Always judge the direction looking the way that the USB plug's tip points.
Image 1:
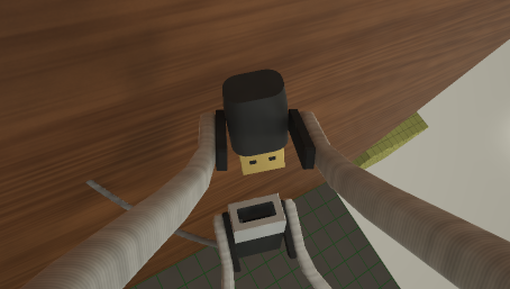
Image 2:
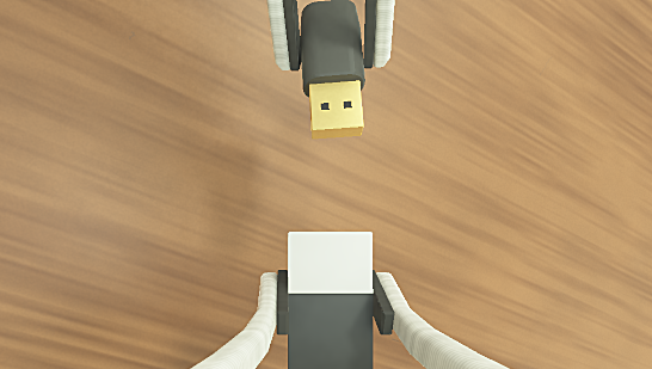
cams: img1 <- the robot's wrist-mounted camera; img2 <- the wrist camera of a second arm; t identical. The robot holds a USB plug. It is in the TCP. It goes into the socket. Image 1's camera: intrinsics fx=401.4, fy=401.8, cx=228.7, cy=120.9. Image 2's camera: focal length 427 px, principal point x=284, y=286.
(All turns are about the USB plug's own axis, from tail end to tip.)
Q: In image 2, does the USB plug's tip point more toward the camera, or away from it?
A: toward
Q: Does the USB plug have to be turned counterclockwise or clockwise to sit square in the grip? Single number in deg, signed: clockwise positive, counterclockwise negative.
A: 7.0
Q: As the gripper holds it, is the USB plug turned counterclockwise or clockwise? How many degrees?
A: counterclockwise, 7.0°
